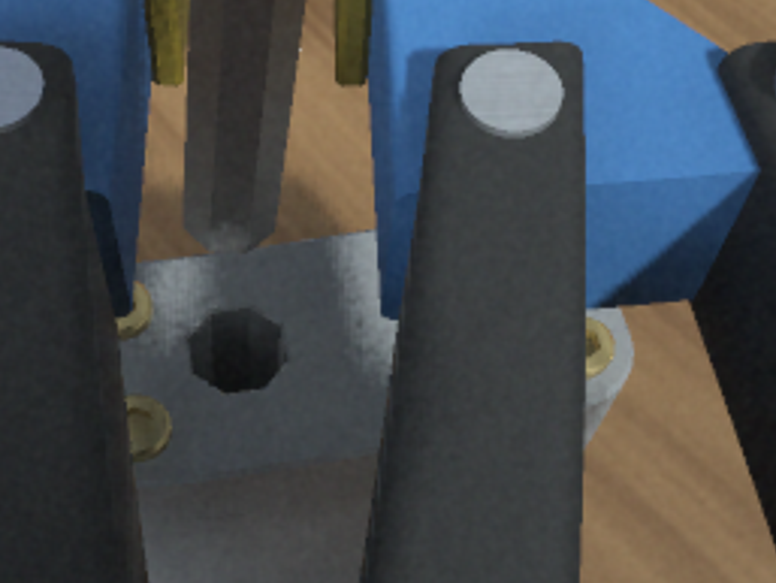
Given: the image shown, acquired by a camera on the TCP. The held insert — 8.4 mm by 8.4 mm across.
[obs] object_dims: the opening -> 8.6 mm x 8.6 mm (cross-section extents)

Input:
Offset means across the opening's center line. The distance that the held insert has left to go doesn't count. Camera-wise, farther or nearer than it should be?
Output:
Farther
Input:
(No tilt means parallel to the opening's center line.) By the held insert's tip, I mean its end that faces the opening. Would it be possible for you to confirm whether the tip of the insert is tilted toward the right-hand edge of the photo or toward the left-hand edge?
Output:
It is tilted toward the left-hand edge.
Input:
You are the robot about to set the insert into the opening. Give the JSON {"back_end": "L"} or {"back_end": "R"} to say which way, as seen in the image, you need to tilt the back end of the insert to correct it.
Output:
{"back_end": "L"}
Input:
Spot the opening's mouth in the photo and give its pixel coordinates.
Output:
(237, 348)
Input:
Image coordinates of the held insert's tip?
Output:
(229, 215)
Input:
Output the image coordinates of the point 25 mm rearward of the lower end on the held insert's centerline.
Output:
(242, 47)
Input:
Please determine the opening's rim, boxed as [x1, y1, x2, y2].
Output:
[188, 306, 286, 391]
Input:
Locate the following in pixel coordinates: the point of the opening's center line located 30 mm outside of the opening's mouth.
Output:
(234, 176)
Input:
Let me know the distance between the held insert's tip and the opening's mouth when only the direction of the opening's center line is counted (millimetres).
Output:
6.8 mm
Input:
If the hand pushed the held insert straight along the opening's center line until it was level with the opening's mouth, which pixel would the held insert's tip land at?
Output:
(229, 250)
